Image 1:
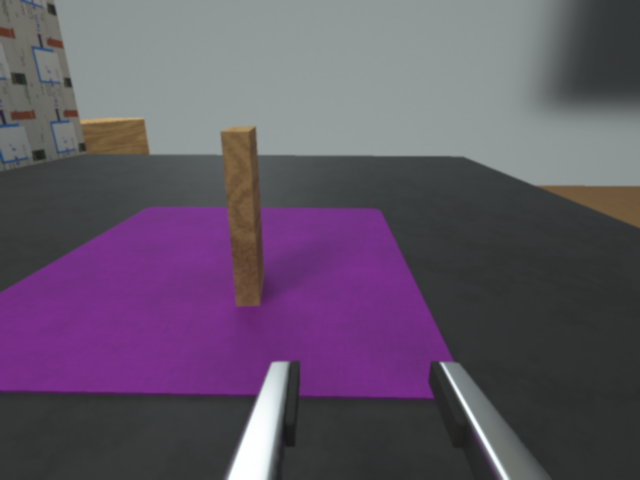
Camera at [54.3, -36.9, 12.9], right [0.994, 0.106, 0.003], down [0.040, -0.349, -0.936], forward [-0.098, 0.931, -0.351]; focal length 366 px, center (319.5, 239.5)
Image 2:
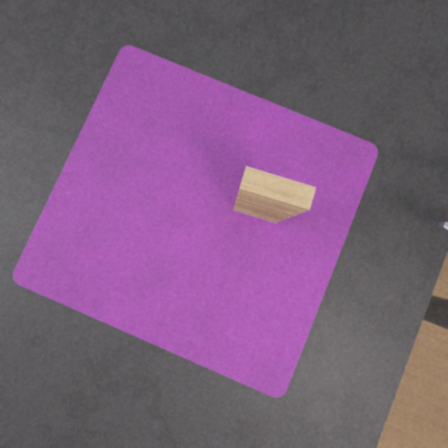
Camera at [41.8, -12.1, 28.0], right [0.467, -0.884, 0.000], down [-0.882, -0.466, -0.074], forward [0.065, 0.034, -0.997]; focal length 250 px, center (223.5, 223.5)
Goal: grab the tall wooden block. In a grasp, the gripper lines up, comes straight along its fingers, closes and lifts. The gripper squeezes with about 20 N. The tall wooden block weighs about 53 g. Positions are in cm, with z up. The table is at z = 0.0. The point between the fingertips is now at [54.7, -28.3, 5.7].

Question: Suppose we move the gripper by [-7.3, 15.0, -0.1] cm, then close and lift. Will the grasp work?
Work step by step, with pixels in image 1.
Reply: Open fingertips: [229, 215] and [282, 215]
Their height above the table: 5.6 cm
Way in: clear.
The fingers overlap it by 2.7 cm from their tips.
Width at the pads: 1.7 cm
Once gripped, the pads press on it head-on.
Weight: about 53 g
Center of mass: [246, 215]
The pads can hold that.
Answer: Yes.

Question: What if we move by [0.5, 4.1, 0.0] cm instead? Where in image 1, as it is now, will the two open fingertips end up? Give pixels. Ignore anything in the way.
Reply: [329, 300] and [424, 300]

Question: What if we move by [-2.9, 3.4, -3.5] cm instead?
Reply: [244, 377] and [333, 377]

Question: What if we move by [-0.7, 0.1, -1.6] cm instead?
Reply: [278, 408] and [398, 409]

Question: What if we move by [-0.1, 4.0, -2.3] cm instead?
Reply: [313, 349] and [403, 350]

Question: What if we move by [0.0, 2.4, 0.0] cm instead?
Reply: [310, 323] and [417, 323]

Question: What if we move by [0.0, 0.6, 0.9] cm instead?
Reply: [302, 330] and [428, 330]

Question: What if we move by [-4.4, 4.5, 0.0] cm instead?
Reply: [211, 288] and [300, 288]

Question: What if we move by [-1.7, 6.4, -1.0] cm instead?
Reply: [285, 291] and [365, 292]
